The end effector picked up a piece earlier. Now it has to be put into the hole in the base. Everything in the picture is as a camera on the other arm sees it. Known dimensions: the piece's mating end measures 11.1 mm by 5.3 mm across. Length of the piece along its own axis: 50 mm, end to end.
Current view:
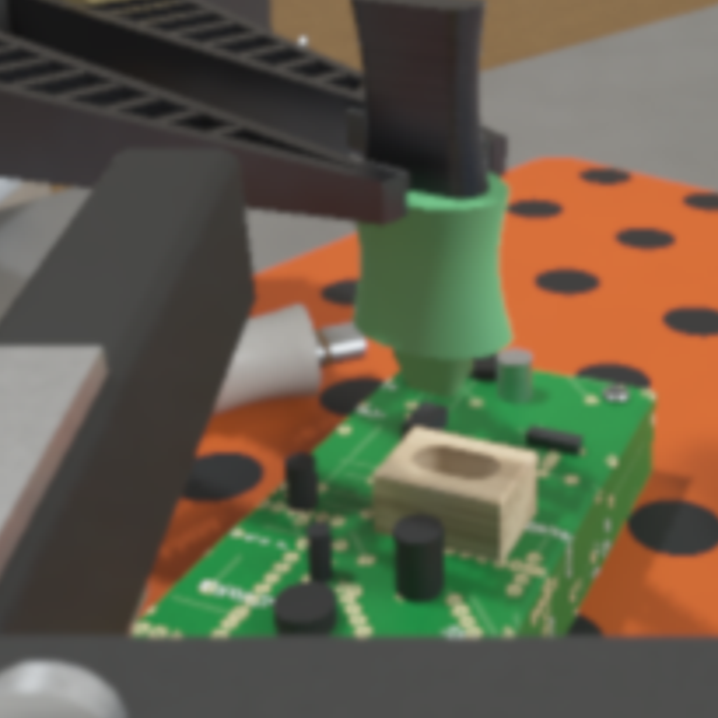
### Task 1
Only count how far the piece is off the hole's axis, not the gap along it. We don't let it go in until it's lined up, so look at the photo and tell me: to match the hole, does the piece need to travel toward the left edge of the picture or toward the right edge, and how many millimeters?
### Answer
Toward the right edge, 2.8 mm
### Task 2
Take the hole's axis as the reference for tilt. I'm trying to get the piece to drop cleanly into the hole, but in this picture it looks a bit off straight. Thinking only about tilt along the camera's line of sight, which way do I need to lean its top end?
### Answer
Away from the camera
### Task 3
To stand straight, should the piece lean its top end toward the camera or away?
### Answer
away
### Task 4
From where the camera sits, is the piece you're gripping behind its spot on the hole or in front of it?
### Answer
In front
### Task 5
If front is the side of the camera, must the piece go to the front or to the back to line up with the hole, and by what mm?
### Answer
To the back, 5.8 mm.
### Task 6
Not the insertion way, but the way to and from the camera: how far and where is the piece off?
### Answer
5.8 mm too close to the camera
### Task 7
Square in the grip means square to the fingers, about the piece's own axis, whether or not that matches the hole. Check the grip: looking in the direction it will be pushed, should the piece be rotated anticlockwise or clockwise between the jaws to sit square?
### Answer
It should be rotated clockwise between the jaws.
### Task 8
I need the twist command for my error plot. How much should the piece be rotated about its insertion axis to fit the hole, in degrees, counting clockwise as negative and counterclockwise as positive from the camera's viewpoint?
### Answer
8°
